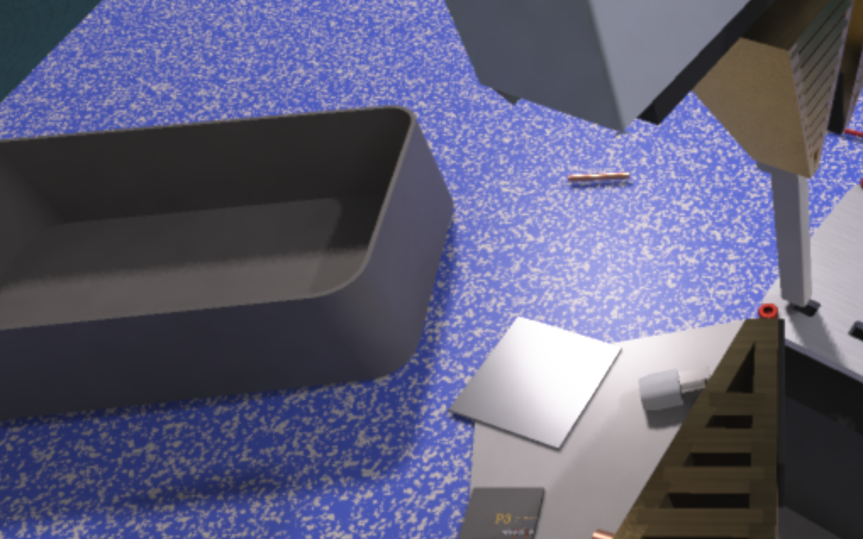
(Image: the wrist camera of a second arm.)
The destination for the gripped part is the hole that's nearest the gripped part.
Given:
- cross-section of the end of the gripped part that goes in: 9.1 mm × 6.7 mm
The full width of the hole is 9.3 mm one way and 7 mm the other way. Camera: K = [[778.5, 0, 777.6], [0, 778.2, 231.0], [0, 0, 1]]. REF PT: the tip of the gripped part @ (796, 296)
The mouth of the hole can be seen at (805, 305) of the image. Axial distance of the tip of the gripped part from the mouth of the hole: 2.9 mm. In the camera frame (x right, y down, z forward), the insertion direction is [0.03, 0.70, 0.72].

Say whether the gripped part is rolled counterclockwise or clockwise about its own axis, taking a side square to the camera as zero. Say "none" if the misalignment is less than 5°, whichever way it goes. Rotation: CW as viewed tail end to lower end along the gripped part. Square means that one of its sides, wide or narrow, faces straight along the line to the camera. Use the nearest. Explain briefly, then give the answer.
Across its lower end, its midline runs from (784, 291) to (808, 300)
Square to the camera, that would run from (783, 296) to (810, 295)
So it's rolled about 30° clockwise
So: Clockwise
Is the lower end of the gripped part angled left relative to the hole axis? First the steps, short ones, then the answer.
Lower end at (796, 296)
50 mm back along its center line: (790, 191)
If it were straight, that would be at (795, 185)
The difference has a component of 5.0 px left
At about 3.48 px/mm, that's 5.0 / 3.48 = 1.4 mm
Its tail end leans asin(1.4 / 50) = 2° that way, so its lower end points right
So: No
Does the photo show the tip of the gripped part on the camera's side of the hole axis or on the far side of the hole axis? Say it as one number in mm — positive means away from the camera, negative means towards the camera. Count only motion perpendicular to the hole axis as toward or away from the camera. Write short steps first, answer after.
Lower end at (796, 296), hole at (805, 305)
Gap along the axis ≈ 2.9 mm
Pushed straight in, it lands at (796, 301)
Its miss has a component of 4.1 px away from the camera
Scale that way ≈ 2.33 px/mm
Offset = 4.1 / 2.33 = 1.8 mm
So: 1.8
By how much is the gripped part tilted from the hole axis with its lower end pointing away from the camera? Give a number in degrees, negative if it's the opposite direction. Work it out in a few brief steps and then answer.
If it were straight, the gripped part would be seen about 39° from end-on
It's seen about 37° from end-on
Its tail end leans 39 - 37 = 2° towards the camera, so its lower end points away from the camera
So: 2
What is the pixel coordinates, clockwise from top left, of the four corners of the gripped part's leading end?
(789, 284), (813, 293), (804, 308), (779, 298)
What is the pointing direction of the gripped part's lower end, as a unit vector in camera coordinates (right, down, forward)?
[0.05, 0.66, 0.75]
